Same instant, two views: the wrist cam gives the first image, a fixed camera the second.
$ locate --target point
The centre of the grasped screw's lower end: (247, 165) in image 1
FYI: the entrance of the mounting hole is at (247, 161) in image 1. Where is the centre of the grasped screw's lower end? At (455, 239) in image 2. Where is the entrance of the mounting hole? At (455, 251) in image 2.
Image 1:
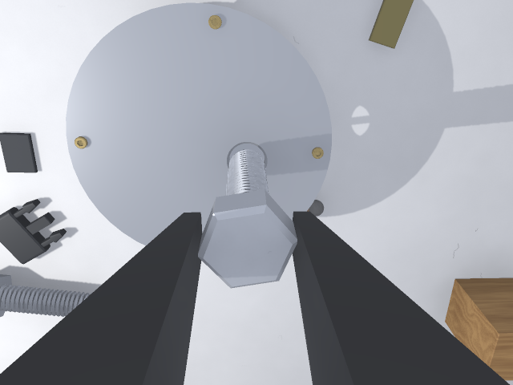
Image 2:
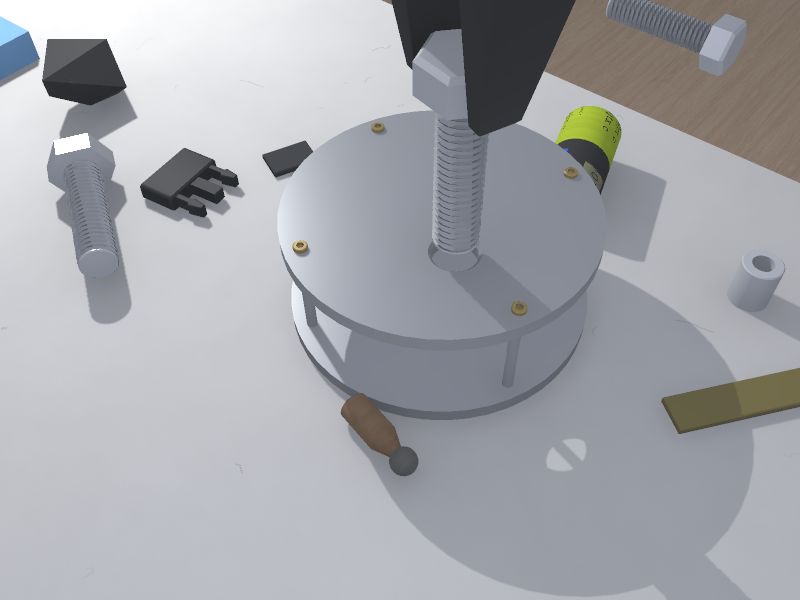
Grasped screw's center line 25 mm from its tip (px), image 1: (247, 183)
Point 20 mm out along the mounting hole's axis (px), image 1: (247, 174)
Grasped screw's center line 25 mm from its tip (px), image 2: (458, 194)
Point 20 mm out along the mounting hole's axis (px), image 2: (456, 217)
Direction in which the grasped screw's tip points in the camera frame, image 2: [0.01, 0.65, 0.76]
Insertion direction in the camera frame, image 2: [0.01, 0.65, 0.76]
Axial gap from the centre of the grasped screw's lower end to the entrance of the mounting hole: 7 mm
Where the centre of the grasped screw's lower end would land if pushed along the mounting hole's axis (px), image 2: (455, 251)
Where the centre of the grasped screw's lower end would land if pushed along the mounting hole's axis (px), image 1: (247, 161)
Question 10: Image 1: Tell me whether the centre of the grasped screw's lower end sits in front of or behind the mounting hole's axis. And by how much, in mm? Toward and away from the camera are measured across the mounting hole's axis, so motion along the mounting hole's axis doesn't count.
0 mm
